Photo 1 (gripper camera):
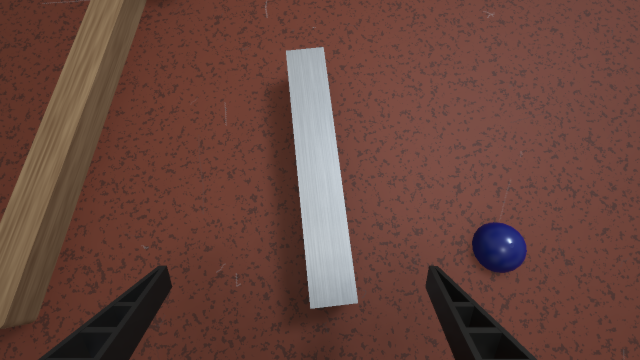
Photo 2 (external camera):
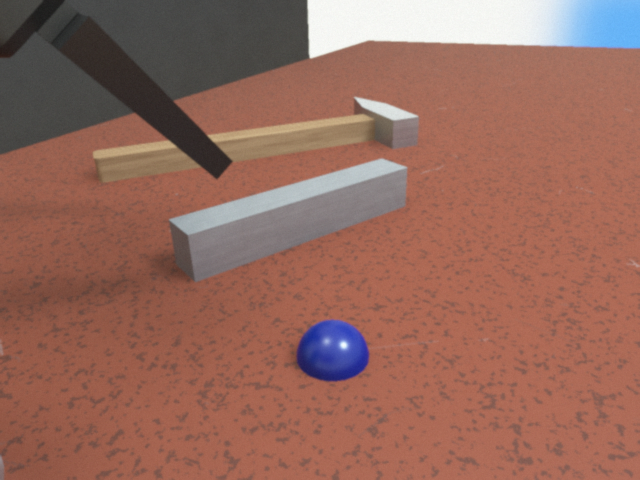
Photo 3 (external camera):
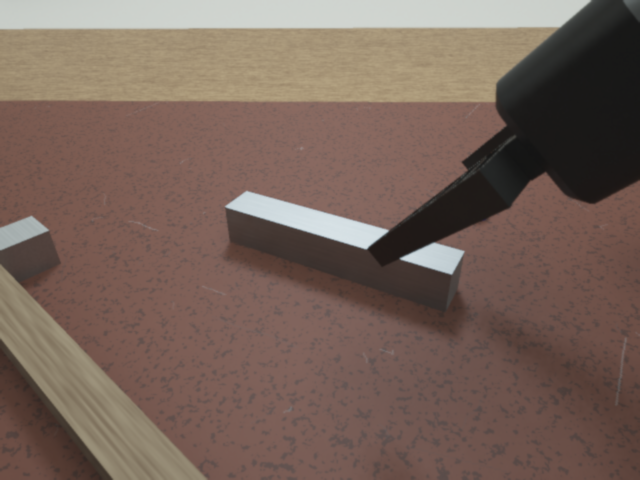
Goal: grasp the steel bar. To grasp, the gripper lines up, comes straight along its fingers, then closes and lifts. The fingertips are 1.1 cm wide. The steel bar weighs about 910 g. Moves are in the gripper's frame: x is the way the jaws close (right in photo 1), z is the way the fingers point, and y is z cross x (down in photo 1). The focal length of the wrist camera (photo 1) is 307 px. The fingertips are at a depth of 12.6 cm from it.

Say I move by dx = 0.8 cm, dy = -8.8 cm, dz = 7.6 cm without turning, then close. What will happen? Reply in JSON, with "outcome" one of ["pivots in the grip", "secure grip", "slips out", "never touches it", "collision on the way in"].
{"outcome": "never touches it"}

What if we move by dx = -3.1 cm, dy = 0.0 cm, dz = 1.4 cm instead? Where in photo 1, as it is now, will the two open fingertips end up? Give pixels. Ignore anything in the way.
[116, 255] and [349, 255]

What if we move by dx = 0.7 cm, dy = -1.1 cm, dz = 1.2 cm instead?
[192, 236] and [437, 236]

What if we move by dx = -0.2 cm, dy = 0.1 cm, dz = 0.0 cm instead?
[166, 277] and [423, 277]

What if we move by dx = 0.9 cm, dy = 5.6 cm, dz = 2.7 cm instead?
[226, 319] and [413, 319]

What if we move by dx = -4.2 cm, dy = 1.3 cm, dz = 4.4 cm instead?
[134, 239] and [323, 239]

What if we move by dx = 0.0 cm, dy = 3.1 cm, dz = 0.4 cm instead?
[187, 322] and [415, 323]
